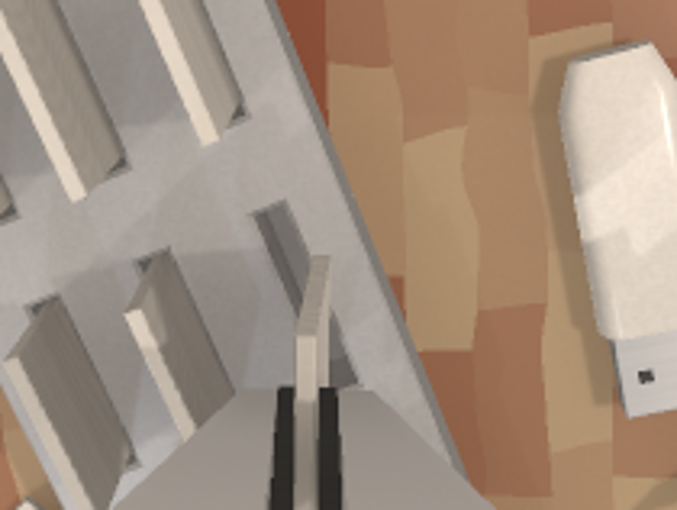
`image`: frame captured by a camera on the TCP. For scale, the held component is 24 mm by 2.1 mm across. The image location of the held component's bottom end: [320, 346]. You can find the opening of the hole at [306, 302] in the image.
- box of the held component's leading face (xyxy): [310, 253, 331, 435]
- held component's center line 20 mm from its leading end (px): [310, 405]
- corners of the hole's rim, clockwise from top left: [252, 217], [283, 205], [358, 384], [329, 395]
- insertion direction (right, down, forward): [0.14, -0.36, 0.92]
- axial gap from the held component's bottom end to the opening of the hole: 6 mm
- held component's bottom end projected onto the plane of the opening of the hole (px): [321, 331]
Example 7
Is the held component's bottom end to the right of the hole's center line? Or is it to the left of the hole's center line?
right
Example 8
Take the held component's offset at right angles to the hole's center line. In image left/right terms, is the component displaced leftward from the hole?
No
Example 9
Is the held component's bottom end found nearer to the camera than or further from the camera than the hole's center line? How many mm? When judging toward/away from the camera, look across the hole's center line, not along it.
4 mm further
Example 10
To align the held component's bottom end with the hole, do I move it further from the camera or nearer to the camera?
nearer
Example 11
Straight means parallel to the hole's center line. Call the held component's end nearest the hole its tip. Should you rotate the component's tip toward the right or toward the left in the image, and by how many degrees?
Toward the left, 2°
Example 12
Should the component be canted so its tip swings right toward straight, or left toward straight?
Left
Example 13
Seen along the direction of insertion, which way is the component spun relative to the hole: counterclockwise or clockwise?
It's spun clockwise.
